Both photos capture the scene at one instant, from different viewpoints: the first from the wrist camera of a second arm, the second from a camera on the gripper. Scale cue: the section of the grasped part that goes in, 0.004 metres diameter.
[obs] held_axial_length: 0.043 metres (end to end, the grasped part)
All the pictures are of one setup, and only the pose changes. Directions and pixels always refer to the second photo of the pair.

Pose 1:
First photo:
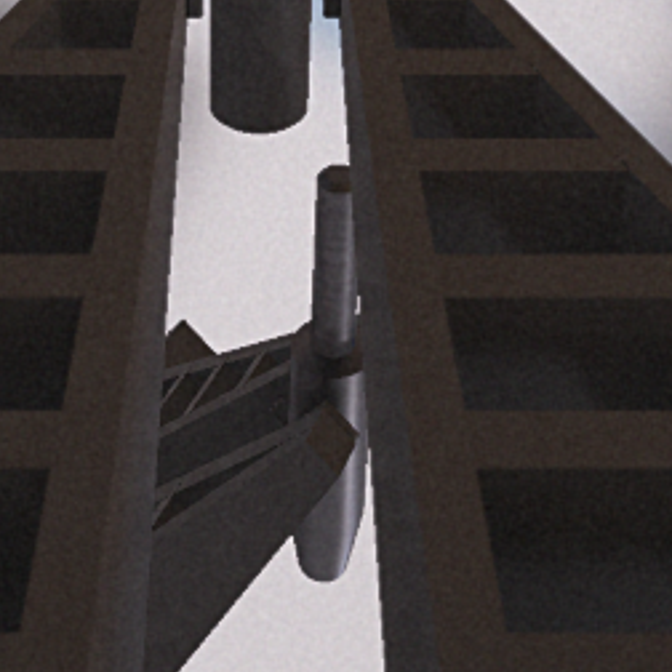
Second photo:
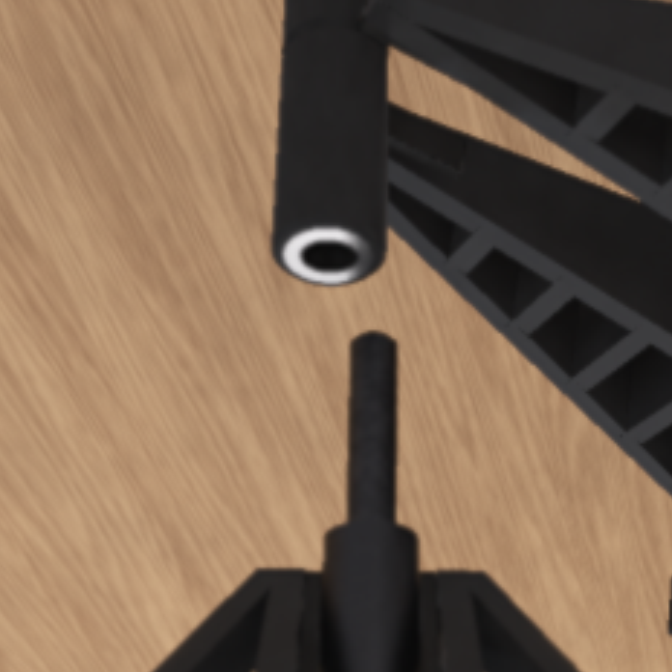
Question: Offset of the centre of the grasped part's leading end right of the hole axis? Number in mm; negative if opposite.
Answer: 3.7
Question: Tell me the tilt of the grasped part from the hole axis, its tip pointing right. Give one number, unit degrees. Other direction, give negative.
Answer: 0
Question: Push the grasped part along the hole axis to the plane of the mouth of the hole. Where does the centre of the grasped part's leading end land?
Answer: (374, 323)

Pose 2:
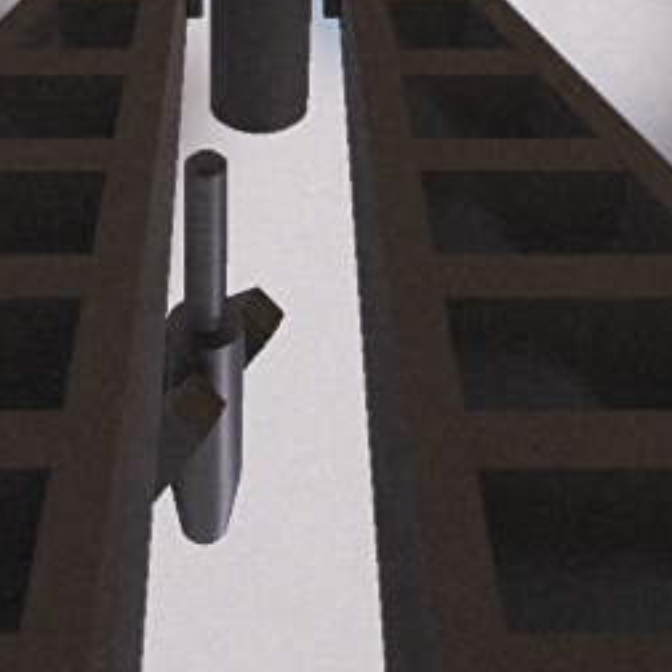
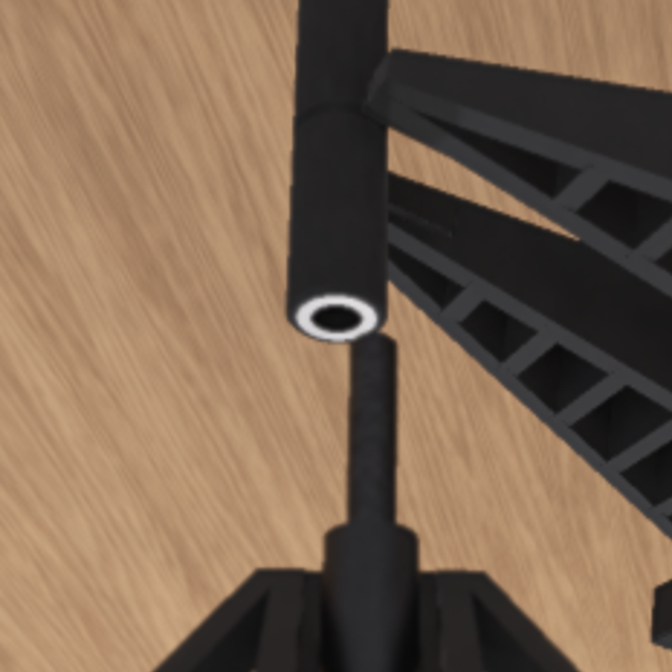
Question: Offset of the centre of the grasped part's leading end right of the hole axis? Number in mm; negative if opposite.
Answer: 3.1
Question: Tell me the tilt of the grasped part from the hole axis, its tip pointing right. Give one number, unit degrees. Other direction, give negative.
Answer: 0
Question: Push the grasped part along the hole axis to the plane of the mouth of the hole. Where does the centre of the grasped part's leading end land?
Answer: (374, 295)

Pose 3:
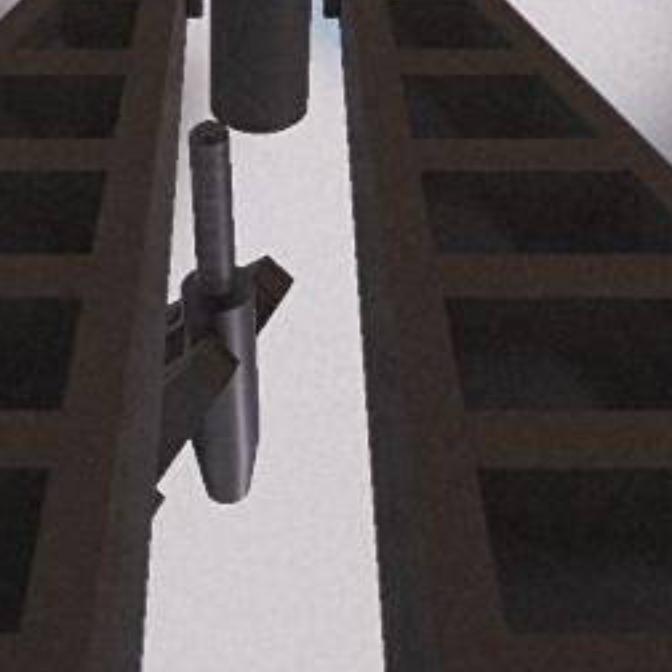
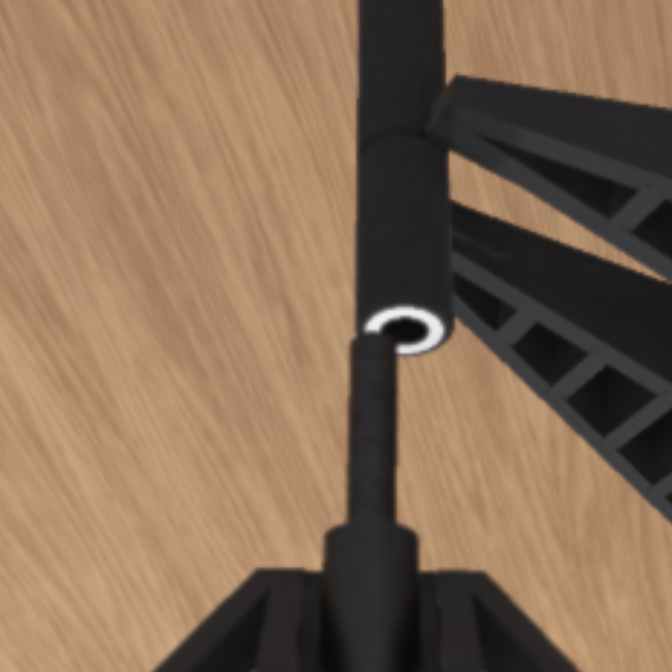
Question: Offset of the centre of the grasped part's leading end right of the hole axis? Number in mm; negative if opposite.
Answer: -2.6
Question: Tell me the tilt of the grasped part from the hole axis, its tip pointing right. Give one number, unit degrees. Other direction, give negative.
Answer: 1
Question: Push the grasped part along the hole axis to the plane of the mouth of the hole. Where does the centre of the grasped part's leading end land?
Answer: (373, 285)

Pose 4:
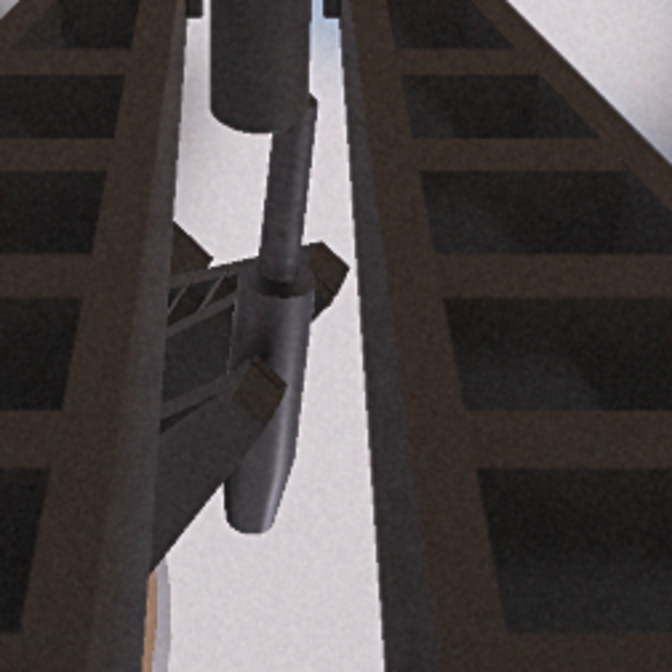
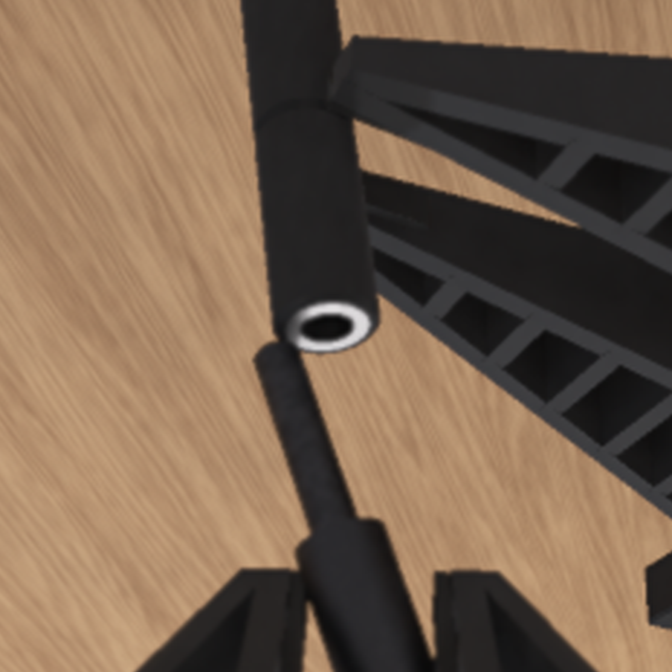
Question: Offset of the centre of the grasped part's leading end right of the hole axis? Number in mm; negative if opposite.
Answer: -4.5
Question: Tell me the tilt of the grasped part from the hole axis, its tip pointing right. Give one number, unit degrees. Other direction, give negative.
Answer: -11
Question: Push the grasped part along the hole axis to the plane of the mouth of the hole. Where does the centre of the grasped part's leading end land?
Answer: (273, 345)
